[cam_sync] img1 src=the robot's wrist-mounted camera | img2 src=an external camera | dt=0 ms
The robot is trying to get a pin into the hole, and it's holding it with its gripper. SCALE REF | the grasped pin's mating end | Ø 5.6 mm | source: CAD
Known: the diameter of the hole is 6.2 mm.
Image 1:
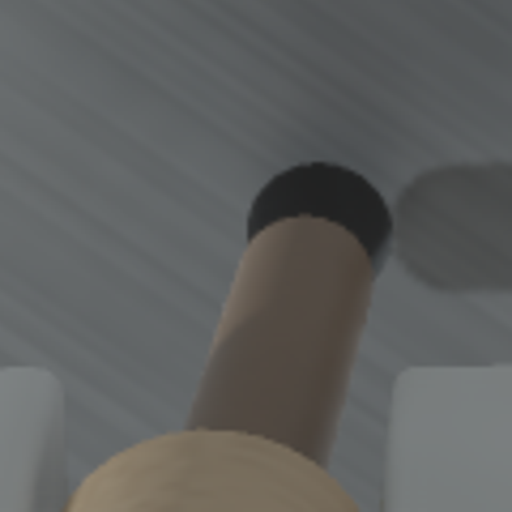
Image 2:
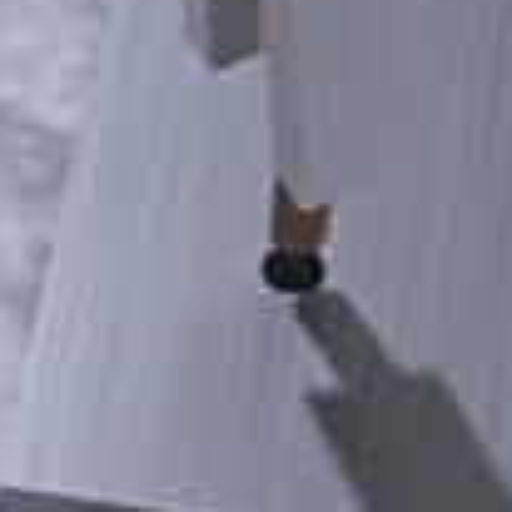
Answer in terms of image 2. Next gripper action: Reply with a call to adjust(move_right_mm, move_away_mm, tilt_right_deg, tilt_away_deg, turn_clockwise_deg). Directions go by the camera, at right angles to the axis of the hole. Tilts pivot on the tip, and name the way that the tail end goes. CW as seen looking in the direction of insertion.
adjust(0.0, 0.0, 0, 0, 0)
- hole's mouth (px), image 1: (319, 233)
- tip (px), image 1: (305, 281)
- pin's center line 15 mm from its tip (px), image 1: (257, 443)
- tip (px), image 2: (297, 232)
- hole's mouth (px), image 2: (293, 269)
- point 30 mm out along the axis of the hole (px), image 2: (319, 46)
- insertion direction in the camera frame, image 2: [-0.01, 0.58, 0.81]
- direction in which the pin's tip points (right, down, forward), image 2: [-0.01, 0.58, 0.81]
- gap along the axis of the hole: 5.2 mm
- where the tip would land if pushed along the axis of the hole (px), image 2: (293, 269)
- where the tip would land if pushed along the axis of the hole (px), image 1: (320, 232)
